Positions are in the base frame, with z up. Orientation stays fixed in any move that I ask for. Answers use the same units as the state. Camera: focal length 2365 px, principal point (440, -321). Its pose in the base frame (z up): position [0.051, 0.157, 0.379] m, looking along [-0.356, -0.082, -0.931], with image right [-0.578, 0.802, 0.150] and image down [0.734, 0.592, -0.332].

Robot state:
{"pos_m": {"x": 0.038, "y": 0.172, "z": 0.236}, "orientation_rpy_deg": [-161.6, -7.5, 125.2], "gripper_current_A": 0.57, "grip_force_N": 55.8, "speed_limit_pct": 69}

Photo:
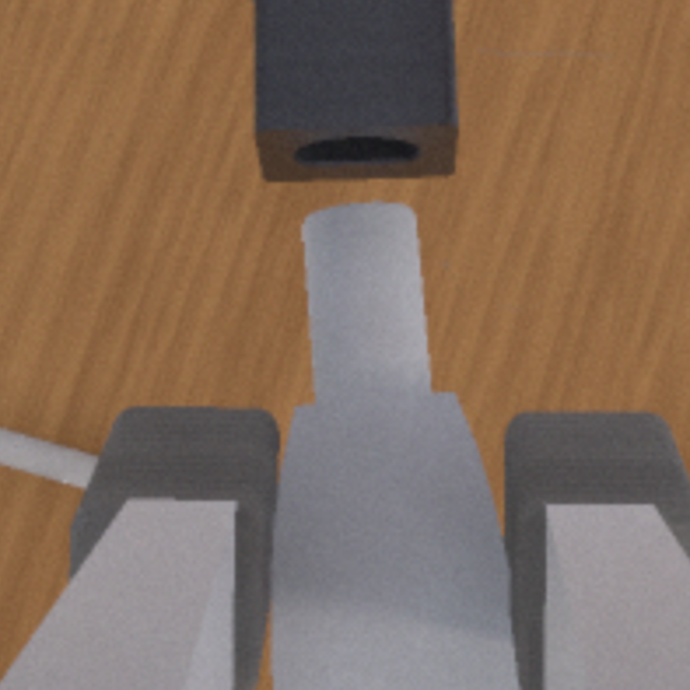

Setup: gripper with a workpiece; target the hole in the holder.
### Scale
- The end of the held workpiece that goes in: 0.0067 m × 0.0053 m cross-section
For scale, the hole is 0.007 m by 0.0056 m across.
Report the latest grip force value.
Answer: 55.8 N

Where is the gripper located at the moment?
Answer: {"x": 0.038, "y": 0.172, "z": 0.236}

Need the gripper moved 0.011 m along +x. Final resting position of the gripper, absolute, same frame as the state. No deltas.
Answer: {"x": 0.049, "y": 0.172, "z": 0.236}

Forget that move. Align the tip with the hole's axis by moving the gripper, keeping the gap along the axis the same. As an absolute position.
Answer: {"x": 0.038, "y": 0.171, "z": 0.242}
